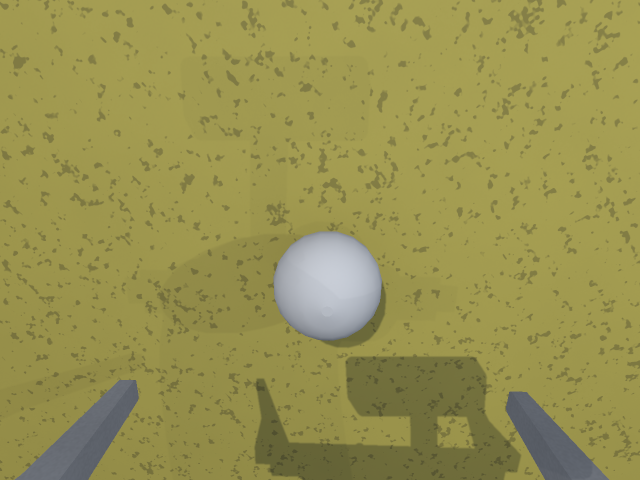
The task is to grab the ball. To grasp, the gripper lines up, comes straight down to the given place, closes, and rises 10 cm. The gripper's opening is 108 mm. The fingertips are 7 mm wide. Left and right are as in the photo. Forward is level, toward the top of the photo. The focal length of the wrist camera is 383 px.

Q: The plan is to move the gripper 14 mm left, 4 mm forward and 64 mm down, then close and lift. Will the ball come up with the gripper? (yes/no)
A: yes

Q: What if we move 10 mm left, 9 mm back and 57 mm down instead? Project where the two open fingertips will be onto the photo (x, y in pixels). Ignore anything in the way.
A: [179, 317] and [424, 324]

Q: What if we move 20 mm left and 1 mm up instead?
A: [67, 389] and [438, 400]

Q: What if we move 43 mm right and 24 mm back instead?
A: [287, 453] and [638, 464]
